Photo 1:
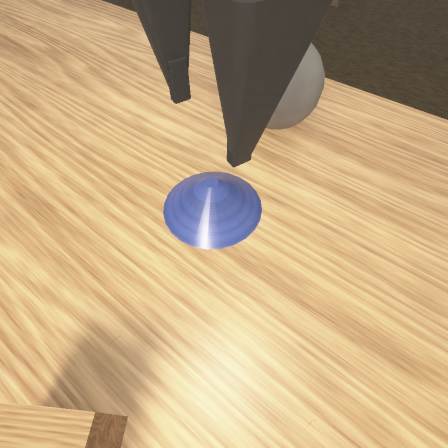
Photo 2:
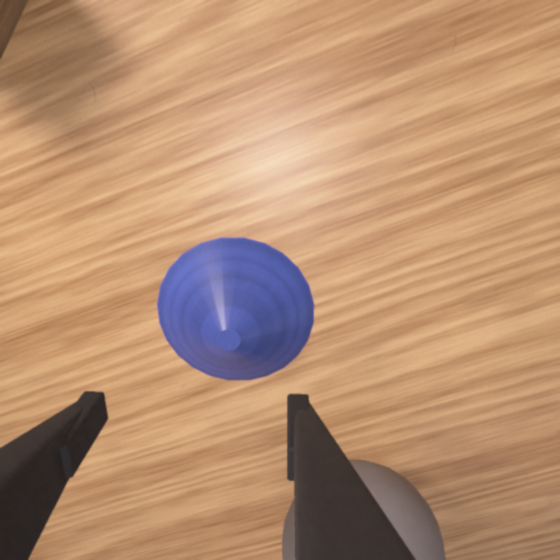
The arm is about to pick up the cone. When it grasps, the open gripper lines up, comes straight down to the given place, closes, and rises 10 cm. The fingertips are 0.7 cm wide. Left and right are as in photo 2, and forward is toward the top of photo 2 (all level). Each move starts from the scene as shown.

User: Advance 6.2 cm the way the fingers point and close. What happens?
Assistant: A finger hits the cone on the way in.

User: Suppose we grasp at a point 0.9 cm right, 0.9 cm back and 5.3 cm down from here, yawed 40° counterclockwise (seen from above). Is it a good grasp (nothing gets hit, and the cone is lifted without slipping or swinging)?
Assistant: No.

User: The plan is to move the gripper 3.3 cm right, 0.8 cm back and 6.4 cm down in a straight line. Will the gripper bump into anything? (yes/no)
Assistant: yes

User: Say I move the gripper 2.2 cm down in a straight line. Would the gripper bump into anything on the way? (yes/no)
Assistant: no

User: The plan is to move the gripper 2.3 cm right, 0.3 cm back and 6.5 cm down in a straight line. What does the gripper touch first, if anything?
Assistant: The cone
